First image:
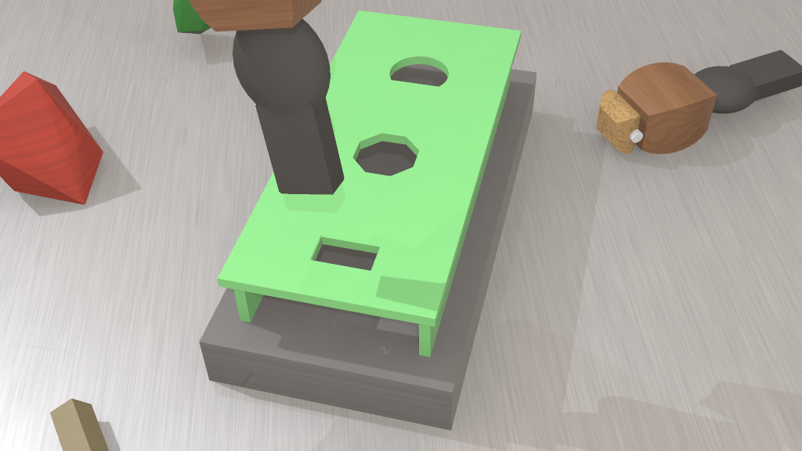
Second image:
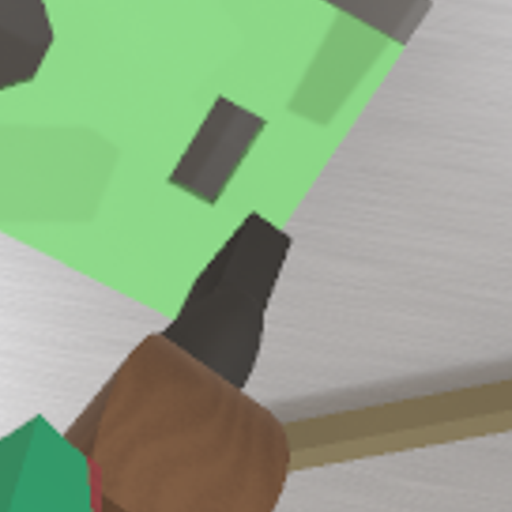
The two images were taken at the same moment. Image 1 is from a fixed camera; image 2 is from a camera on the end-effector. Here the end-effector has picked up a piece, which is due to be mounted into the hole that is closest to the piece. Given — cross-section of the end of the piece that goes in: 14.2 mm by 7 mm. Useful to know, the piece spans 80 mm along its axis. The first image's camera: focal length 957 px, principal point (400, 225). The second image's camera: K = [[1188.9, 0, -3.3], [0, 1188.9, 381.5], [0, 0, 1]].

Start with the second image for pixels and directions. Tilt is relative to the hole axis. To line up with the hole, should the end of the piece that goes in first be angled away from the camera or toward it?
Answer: away

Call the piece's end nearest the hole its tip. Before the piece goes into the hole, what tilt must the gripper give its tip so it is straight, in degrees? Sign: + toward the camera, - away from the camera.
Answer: -1.5°

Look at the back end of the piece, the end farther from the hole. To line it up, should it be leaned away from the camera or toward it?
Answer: Toward it

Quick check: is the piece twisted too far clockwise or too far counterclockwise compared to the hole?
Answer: clockwise

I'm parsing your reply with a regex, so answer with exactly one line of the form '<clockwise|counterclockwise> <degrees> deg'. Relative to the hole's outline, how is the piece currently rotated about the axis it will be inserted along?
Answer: clockwise 3.7 deg

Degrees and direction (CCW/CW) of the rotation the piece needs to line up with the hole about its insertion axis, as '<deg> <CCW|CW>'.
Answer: 3.7 CCW

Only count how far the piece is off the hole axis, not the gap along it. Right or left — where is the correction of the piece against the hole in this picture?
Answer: Left

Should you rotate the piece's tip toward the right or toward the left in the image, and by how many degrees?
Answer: Toward the left, 16.6°

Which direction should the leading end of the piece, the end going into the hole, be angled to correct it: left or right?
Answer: left

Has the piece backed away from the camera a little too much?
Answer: Yes
